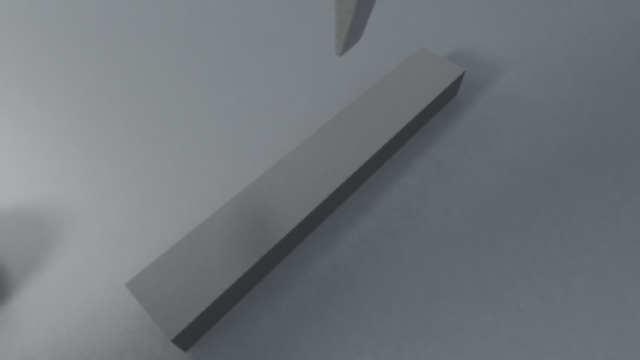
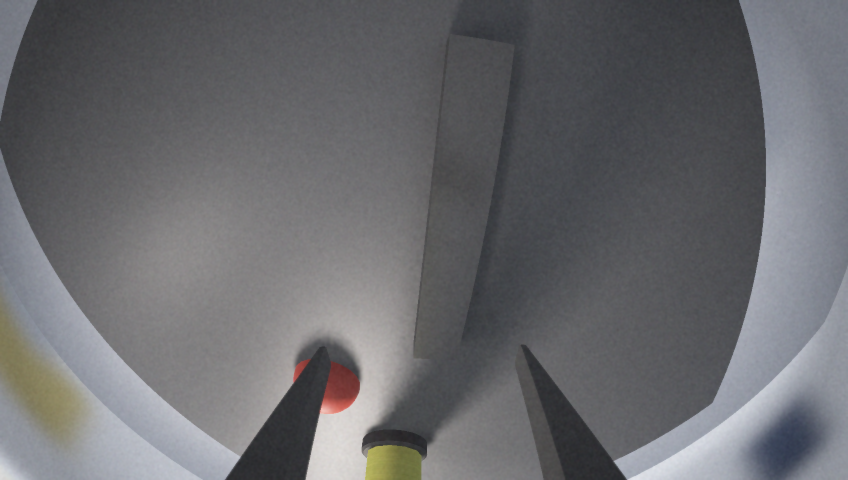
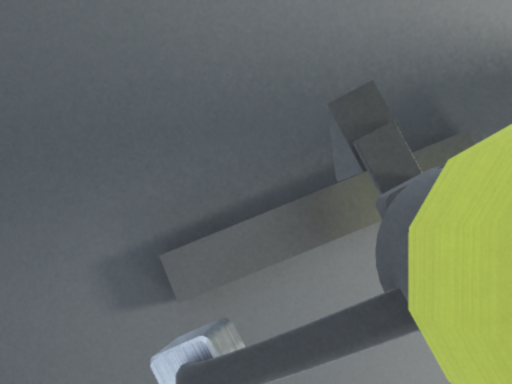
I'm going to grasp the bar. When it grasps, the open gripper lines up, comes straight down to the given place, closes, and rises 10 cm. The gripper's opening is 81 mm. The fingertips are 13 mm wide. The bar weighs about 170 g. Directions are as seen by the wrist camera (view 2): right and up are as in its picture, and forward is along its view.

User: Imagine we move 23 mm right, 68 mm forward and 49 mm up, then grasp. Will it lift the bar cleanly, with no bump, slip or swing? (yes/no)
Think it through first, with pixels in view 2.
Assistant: Open fingertips: (394, 241) and (522, 240)
Their height above the table: 29 mm
Way in: clear.
Between the pads: nothing. They close 6 mm short of it.
Answer: no
